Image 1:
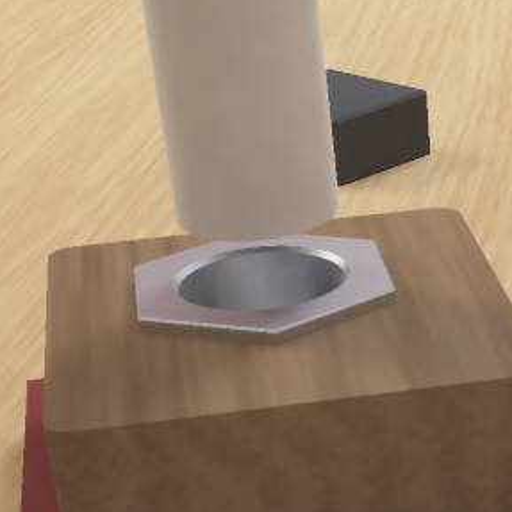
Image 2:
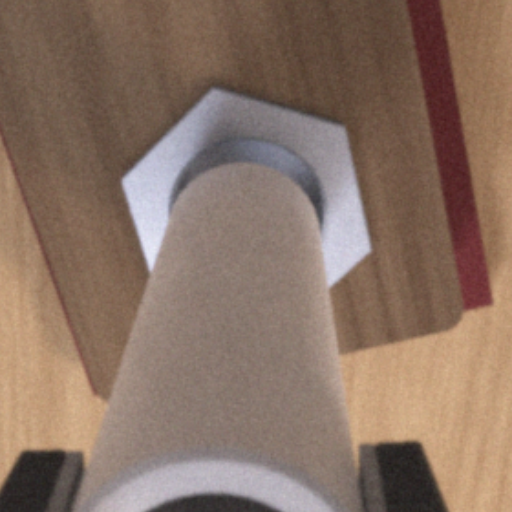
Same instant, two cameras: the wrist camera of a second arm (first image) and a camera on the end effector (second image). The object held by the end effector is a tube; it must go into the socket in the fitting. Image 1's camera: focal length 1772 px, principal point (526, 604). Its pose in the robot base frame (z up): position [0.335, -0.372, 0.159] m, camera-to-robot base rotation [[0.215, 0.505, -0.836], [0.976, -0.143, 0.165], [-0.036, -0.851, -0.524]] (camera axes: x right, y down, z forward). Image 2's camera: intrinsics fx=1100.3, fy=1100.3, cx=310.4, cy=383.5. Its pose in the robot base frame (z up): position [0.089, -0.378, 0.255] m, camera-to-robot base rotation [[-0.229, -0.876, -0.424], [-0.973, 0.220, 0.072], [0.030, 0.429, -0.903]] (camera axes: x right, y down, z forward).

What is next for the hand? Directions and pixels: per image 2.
Swing the tube's back end 2° away from the camera, pivoting on its tip. Shift the tube 0.6 mm right and 0.8 mm toward the camera. Then slide it straight in.
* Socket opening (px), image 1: (261, 276)
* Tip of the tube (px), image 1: (257, 210)
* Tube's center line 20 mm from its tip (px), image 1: (243, 98)
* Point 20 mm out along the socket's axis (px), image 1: (248, 167)
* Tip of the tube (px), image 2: (243, 239)
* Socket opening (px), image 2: (248, 216)
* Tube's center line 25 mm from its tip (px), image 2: (240, 280)
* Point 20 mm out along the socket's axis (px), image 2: (246, 248)
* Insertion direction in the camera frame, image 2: [-0.03, -0.43, 0.90]
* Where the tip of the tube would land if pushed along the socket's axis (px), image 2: (245, 220)
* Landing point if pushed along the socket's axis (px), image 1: (265, 275)
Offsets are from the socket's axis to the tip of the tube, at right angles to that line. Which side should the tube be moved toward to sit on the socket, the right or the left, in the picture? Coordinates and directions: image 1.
left
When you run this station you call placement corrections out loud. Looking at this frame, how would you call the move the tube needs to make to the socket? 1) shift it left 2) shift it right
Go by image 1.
1
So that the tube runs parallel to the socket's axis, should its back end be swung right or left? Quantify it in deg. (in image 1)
1° right
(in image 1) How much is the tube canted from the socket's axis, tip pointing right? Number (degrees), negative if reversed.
+1
